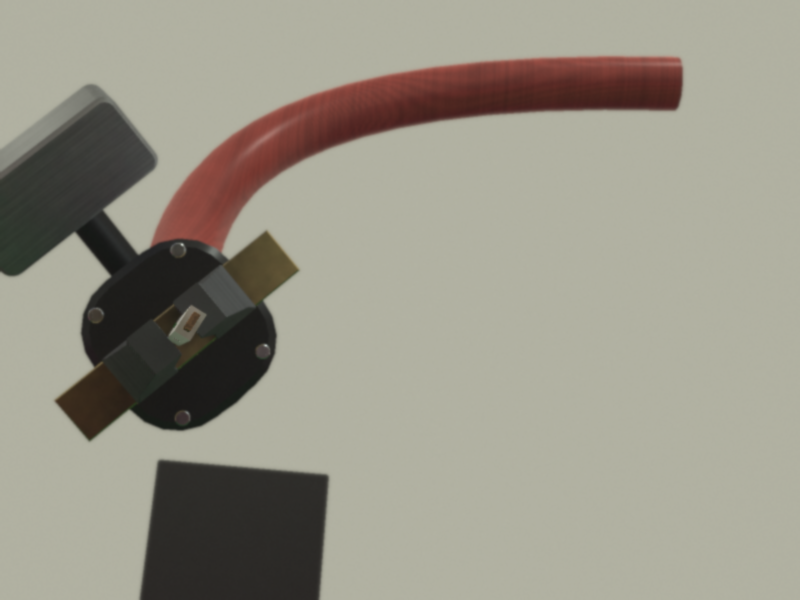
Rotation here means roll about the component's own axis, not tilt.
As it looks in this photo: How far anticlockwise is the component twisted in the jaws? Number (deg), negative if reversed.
+18.4
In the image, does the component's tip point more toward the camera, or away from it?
Toward
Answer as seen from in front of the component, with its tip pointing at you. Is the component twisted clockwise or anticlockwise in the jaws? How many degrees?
18.4 degrees anticlockwise
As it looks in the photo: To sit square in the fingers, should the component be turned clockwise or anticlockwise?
Clockwise
